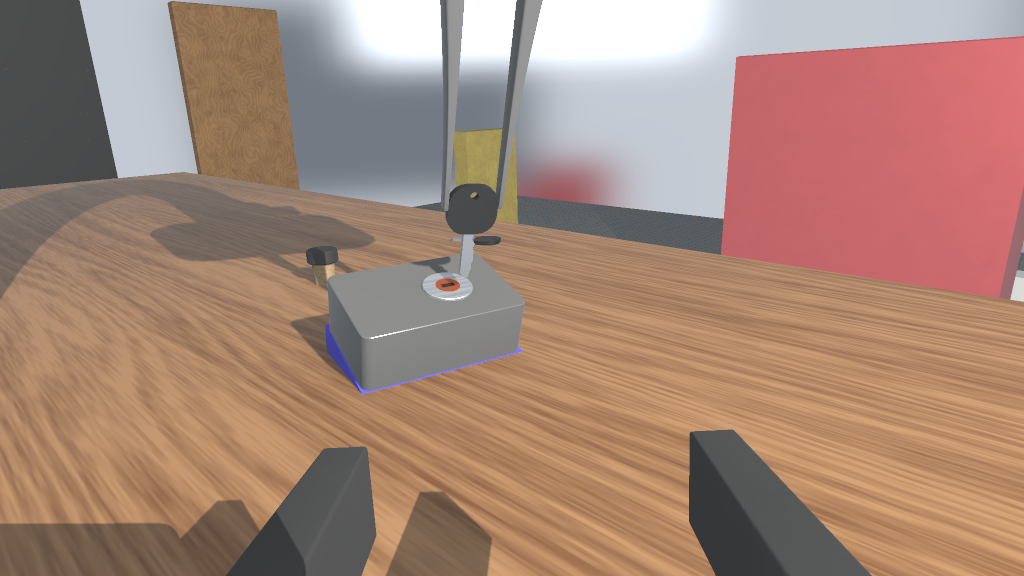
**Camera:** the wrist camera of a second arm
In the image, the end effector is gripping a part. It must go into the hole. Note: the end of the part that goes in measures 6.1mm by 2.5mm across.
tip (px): (464, 276)
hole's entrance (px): (447, 284)
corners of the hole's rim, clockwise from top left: (440, 284), (452, 282), (455, 285), (442, 287)
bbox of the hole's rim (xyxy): [440, 282, 455, 287]
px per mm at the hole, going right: 2.1
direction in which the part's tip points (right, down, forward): [-0.13, 0.85, 0.50]
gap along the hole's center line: 7.6 mm
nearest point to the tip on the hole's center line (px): (448, 271)
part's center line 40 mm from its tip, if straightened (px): (472, 199)
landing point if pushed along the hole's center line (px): (463, 289)
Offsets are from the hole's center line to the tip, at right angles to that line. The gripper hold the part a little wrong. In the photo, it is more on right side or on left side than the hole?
Right side
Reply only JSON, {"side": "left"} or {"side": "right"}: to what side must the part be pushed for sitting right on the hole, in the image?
{"side": "left"}
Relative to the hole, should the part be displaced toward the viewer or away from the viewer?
Away from the viewer
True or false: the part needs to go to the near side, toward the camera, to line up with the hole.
False
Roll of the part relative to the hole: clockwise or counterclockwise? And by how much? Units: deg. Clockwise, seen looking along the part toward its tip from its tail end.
Can't tell exactly from this view: probably between 14° clockwise and 22° counterclockwise. I'd look again from closer, or from another side.
